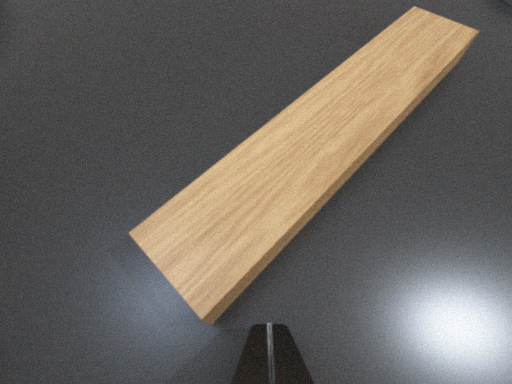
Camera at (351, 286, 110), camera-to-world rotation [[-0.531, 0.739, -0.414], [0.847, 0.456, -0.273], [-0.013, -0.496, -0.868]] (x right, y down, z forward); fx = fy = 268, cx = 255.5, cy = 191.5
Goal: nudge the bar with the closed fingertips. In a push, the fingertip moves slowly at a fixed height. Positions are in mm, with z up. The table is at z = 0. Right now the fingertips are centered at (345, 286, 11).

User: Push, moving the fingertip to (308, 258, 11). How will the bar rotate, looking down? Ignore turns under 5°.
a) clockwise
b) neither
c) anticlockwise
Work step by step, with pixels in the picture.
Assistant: The push goes from (269, 329) to (256, 202).
In the picture, it goes mostly up.
The center of mass is at (339, 123).
The push's line passes left of the center of mass.
Pushing up, left of the center of mass, turns it clockwise.
Answer: a
